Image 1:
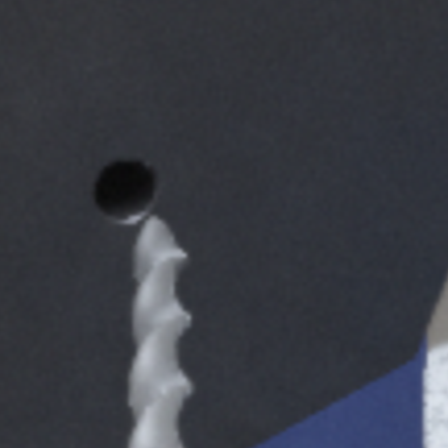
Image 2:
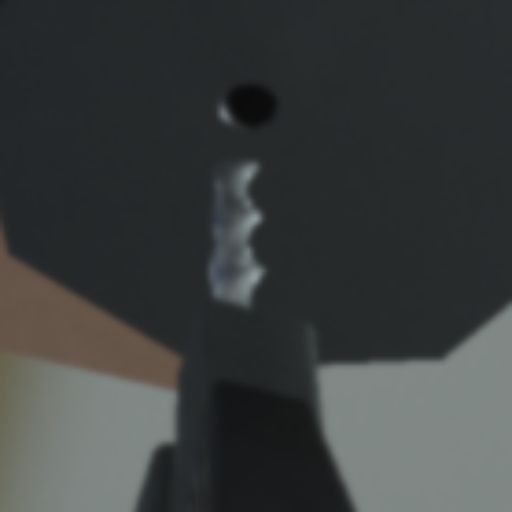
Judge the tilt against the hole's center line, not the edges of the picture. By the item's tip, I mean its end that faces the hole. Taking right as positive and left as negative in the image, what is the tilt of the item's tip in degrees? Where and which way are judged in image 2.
-2°
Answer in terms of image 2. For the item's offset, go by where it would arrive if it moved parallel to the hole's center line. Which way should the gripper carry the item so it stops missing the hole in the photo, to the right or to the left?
It should carry it to the right.
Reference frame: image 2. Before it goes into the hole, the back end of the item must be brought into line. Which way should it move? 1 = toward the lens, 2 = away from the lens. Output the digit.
2
